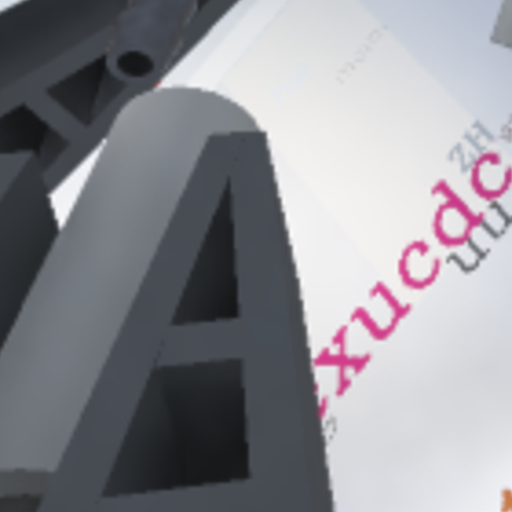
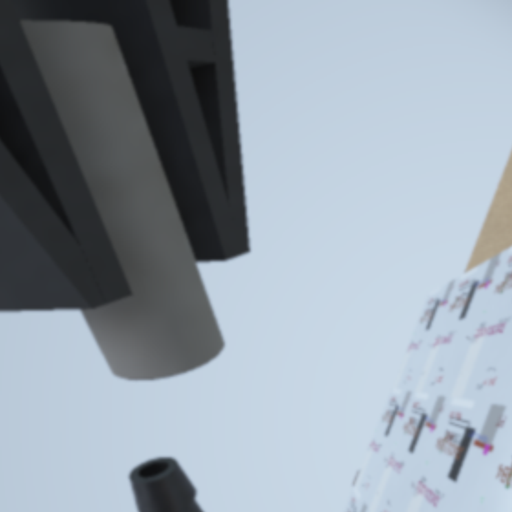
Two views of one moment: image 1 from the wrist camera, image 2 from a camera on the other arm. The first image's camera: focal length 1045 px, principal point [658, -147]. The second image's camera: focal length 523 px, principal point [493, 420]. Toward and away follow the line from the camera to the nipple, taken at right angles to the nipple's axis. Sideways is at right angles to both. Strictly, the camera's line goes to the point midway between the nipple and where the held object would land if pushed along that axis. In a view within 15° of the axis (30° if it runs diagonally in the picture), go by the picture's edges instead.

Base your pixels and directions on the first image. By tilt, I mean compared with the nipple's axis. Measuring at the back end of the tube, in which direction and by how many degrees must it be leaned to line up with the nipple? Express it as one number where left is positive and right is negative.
-2°
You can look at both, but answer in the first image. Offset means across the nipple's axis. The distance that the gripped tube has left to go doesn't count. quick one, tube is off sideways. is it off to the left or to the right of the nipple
to the right
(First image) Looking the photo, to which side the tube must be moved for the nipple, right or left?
Left
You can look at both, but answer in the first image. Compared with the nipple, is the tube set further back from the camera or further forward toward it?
Further forward
